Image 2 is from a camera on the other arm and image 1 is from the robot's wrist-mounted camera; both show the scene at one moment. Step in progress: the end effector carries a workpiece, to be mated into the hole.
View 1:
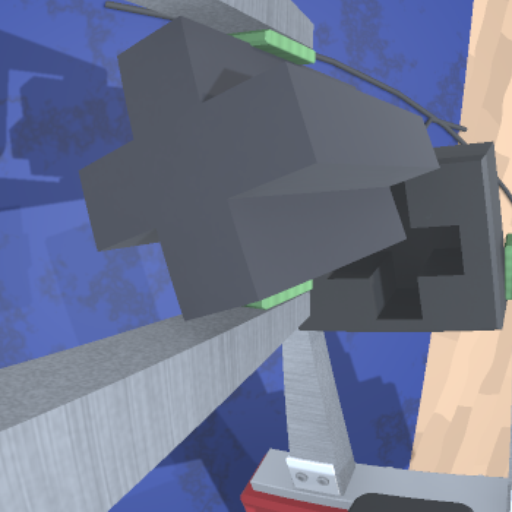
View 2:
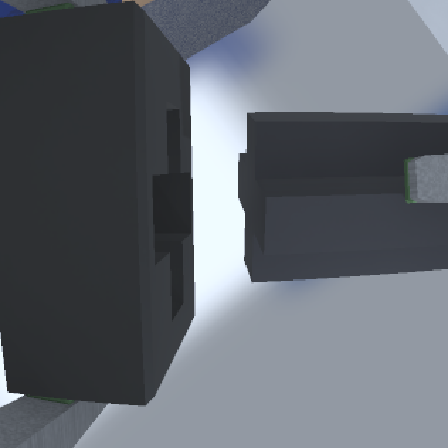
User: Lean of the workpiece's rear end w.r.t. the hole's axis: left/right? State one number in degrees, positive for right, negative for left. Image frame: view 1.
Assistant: -2
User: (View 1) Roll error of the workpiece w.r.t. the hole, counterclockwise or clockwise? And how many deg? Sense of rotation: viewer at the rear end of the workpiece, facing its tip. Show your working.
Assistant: Across its tip, its midline runs from (333, 96) to (382, 246)
Matched to the hole, that would run from (351, 91) to (363, 250)
So it's rolled about 15° counterclockwise
Answer: counterclockwise, 15 degrees
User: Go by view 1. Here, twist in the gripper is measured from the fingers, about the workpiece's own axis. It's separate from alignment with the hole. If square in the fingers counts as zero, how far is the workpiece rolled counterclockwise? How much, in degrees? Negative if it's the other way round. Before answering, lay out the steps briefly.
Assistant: Across its tip, its midline runs from (333, 96) to (382, 246)
Square in the fingers, that would run from (358, 90) to (356, 249)
So it's rolled about 20° counterclockwise
Answer: 20
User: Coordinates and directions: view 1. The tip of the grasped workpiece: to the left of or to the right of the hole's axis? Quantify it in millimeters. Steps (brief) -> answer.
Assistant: Tip at (357, 170), hole at (389, 254)
Gap along the axis ≈ 10.9 mm
Pushed straight in, it lands at (373, 160)
Its miss has a component of 15.6 px left
Scale that way ≈ 4.37 px/mm
Offset = 15.6 / 4.37 = 3.6 mm
Answer: left, 3.6 mm
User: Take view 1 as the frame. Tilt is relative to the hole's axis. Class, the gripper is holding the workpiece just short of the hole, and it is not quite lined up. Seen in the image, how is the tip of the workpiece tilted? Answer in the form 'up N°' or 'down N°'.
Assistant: down 11°
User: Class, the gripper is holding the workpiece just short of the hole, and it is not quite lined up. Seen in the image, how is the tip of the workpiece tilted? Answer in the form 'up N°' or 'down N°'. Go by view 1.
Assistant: down 11°
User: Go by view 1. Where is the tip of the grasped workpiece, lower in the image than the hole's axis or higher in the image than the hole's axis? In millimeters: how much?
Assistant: higher, 21.0 mm
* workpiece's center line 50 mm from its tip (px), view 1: (203, 167)
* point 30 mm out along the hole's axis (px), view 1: (342, 310)
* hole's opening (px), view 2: (175, 210)
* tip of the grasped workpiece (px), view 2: (249, 197)
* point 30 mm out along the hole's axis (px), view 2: (367, 208)
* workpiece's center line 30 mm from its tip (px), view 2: (391, 193)
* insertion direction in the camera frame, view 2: [-0.99, 0.01, 0.16]
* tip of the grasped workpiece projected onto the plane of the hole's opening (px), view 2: (194, 198)
